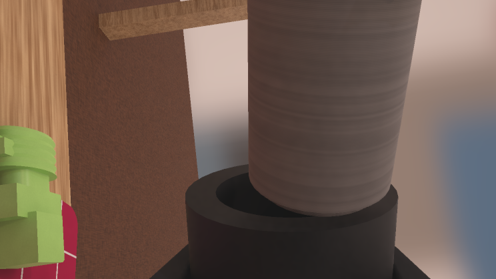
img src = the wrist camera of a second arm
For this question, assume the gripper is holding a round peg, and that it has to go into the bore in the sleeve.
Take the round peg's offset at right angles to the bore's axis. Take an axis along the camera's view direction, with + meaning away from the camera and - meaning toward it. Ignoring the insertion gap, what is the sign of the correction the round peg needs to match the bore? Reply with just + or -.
+
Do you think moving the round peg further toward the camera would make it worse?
Yes
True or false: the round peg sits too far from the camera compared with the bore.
False
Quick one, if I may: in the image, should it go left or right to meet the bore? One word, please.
left
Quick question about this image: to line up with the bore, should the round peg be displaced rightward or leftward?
It should be displaced leftward.
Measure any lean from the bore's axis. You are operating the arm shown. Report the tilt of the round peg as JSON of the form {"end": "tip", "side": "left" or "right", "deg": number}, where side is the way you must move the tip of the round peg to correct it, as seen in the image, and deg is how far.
{"end": "tip", "side": "right", "deg": 3}
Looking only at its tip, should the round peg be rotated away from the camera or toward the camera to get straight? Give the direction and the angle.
Toward the camera, 12°
